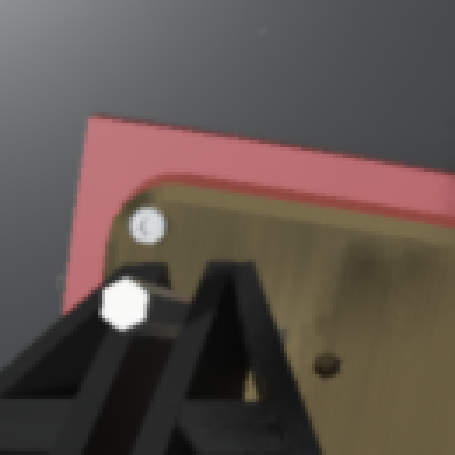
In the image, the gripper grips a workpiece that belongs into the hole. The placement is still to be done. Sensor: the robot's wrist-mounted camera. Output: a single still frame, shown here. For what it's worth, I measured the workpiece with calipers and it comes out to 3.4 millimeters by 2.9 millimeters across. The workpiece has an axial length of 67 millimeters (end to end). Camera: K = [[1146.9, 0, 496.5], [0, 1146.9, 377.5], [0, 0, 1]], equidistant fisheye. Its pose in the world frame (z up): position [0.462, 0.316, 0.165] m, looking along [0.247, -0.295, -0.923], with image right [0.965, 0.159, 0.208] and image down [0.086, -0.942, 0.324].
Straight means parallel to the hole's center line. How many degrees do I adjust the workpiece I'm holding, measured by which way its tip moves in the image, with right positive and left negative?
-6°

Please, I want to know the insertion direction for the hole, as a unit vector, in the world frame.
[0.00, 0.00, -1.00]

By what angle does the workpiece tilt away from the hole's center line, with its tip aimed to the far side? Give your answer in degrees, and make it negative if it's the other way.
+20

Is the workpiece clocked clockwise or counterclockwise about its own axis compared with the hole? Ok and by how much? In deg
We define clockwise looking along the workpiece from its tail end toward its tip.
Can't tell exactly from this view: somewhere between 2 degrees clockwise and 33 degrees counterclockwise. I'd look again from closer, or from another side.

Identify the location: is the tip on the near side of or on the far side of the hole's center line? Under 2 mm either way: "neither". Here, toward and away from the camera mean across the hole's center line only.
Near side

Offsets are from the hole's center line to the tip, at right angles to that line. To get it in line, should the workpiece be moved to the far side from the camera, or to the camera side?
To the far side from the camera, 11 mm.

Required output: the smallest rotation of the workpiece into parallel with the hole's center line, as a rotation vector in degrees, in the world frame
[17, 12, 0]

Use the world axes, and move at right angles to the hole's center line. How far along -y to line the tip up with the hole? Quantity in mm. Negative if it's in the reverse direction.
+9

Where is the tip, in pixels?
[276, 337]

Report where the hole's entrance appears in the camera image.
[326, 365]

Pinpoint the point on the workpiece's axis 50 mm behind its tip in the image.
[183, 317]

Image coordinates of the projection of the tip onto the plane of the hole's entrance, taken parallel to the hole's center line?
[273, 297]

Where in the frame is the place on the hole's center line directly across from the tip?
[337, 413]
